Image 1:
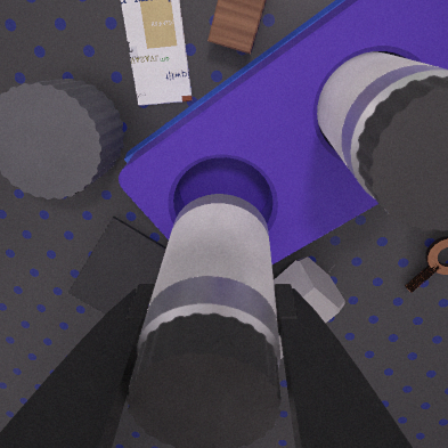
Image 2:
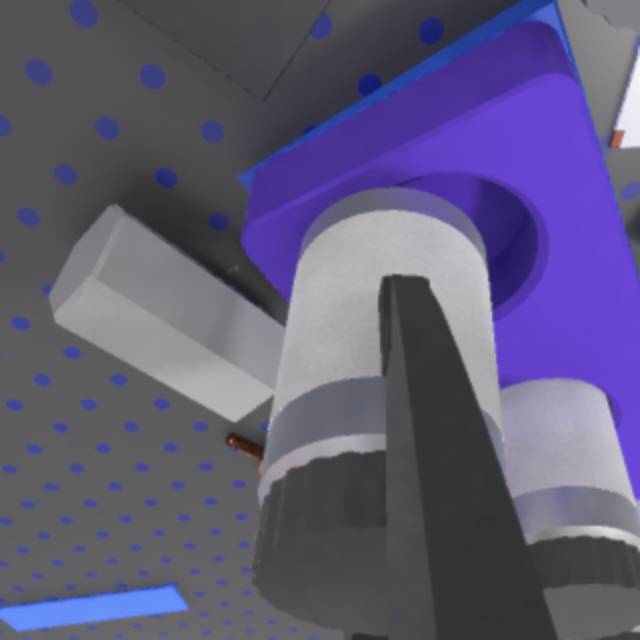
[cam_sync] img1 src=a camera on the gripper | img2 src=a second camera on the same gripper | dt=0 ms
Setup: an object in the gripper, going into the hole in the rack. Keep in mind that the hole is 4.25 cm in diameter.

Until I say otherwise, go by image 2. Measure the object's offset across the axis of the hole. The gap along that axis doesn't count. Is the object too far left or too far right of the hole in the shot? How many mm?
Left, 11.1 mm

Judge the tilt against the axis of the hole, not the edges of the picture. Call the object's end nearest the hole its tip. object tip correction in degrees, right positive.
-3

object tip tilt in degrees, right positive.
3

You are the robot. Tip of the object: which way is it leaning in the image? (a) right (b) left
a

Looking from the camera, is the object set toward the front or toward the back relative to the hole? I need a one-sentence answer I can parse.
It is set toward the front.

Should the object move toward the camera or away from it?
away

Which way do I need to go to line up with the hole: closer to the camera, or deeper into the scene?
Deeper into the scene.
